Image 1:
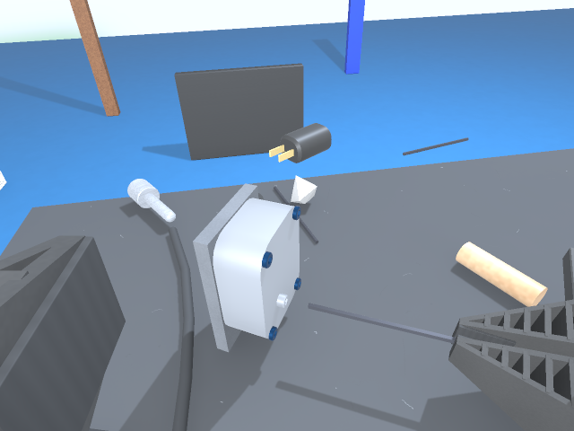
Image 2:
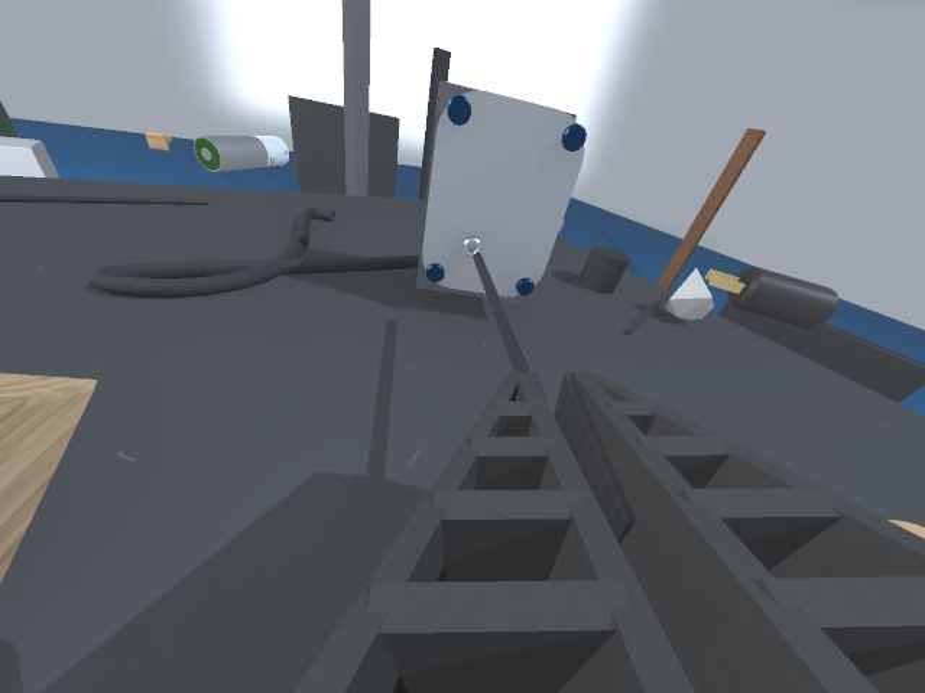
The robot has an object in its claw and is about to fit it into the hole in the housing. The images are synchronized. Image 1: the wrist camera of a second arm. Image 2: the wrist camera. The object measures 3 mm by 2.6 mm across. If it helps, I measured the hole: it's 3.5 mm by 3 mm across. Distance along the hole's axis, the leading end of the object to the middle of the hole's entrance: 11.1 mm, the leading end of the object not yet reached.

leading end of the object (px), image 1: [308, 305]
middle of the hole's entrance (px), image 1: [286, 301]
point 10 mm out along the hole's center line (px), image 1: [306, 307]
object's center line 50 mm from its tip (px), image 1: [420, 332]
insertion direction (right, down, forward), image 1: [-0.93, -0.20, 0.31]
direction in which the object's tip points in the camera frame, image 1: [-0.95, -0.17, 0.27]
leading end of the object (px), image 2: [477, 256]
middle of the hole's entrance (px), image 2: [472, 248]
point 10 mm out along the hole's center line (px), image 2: [475, 259]
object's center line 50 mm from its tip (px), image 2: [516, 356]
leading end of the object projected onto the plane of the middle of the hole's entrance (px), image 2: [474, 244]
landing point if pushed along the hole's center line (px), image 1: [286, 299]
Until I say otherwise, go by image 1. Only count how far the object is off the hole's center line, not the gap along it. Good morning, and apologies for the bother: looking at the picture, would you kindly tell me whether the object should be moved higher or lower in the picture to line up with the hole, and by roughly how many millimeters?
Lower, by 1.1 mm
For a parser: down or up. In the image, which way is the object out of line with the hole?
up
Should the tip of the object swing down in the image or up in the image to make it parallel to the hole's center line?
up
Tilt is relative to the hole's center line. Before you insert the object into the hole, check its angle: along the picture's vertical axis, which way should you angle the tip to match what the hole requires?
Up
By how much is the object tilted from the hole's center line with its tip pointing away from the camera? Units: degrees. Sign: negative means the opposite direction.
-2
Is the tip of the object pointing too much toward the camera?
Yes
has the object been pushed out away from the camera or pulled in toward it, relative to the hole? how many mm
pulled in toward the camera, 0.8 mm
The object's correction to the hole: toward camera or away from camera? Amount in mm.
Away from camera, 0.8 mm.
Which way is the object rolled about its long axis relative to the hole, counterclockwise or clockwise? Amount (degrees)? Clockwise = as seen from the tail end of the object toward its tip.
Unclear from this view: probably between 4 degrees counterclockwise and 42 degrees counterclockwise. I'd look again from closer, or from another side.
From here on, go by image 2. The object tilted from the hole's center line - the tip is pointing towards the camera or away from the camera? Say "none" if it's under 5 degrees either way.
none
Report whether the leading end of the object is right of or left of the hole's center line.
right
